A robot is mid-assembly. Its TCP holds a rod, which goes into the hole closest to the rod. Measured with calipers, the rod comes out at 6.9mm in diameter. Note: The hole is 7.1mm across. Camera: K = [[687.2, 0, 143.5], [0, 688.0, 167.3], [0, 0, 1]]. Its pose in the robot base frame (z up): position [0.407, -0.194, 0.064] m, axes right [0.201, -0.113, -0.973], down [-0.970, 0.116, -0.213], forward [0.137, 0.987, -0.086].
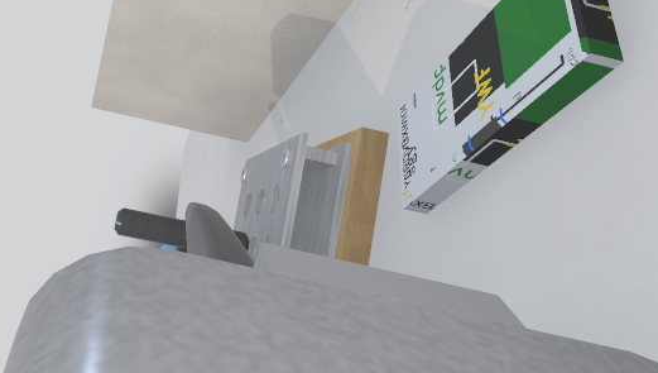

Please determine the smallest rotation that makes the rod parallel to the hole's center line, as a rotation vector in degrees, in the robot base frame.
[0, 1, 0]
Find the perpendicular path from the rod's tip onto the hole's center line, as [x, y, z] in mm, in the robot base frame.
[-0.6, 0.4, 0.0]
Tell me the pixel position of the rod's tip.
[246, 246]
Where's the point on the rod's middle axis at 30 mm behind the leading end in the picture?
[130, 223]
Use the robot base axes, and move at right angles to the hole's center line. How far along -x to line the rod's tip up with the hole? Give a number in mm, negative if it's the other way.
0.6
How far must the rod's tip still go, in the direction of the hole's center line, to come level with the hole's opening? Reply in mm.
1.5 mm
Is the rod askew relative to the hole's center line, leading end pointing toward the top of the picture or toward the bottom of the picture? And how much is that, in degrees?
Up, 1°
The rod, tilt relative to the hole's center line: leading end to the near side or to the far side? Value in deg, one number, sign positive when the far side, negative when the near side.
0
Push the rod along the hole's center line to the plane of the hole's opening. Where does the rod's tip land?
[252, 247]
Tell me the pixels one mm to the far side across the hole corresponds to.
1.0
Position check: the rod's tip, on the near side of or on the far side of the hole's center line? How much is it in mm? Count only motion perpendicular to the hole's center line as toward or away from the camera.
Near side, 0.3 mm
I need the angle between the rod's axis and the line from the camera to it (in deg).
75°
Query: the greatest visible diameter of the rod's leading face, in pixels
18 px
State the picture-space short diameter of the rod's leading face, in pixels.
5 px
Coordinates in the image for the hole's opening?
[251, 250]
